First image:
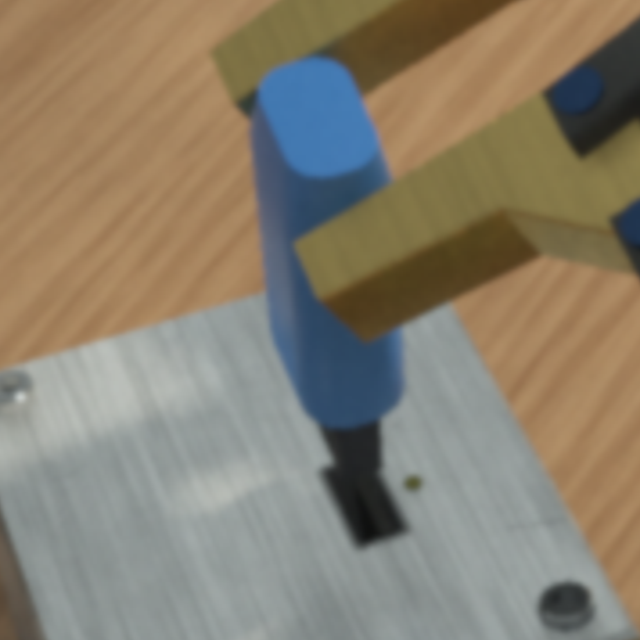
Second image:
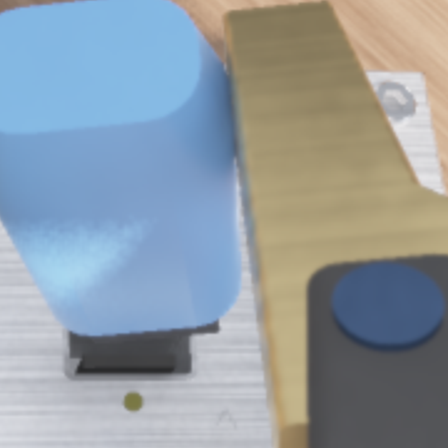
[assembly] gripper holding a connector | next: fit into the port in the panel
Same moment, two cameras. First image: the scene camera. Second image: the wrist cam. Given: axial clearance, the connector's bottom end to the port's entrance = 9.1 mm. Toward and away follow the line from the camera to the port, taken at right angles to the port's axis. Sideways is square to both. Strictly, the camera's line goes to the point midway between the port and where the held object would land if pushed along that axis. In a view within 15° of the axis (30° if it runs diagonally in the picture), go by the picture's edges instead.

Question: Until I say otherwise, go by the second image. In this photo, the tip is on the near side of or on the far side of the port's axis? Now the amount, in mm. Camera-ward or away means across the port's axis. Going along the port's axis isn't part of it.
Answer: 1 mm to the far side

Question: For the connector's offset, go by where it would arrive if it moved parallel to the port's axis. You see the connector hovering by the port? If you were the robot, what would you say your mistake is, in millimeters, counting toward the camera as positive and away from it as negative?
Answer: -1 mm

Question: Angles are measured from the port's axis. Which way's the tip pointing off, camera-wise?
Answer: Away from the camera.

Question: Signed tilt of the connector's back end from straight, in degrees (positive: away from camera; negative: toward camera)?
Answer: -8°

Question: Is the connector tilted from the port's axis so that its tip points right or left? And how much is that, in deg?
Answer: 13° right

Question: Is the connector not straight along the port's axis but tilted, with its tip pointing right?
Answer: yes
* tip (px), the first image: (343, 429)
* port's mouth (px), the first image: (363, 500)
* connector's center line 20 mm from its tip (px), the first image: (333, 310)
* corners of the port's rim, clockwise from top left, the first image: (321, 470), (368, 455), (406, 531), (358, 547)
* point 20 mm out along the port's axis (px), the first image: (338, 349)
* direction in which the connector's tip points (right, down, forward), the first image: [-0.04, 0.63, 0.78]
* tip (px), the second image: (155, 316)
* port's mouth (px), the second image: (130, 350)
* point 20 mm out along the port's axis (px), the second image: (167, 284)
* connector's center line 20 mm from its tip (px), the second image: (133, 241)
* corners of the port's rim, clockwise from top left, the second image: (68, 326), (188, 326), (192, 374), (69, 375)
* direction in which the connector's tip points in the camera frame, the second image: [0.10, 0.44, 0.89]
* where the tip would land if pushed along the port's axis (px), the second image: (139, 343)
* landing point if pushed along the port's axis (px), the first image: (354, 496)

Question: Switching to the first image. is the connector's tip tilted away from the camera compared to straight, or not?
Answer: yes

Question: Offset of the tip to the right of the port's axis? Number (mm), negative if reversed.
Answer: -1

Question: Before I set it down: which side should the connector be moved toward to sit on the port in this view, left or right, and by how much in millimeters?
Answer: Right, 1 millimeter
